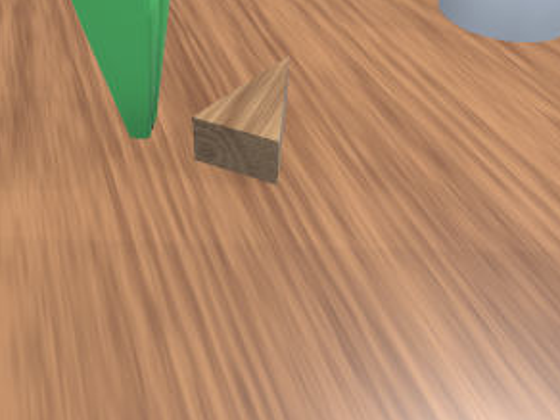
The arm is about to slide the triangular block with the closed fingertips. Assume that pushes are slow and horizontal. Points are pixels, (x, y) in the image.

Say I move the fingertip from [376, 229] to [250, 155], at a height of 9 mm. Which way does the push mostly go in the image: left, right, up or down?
left

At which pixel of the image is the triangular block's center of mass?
[254, 123]

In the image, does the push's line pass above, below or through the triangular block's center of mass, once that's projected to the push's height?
Below it

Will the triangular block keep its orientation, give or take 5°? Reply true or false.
false
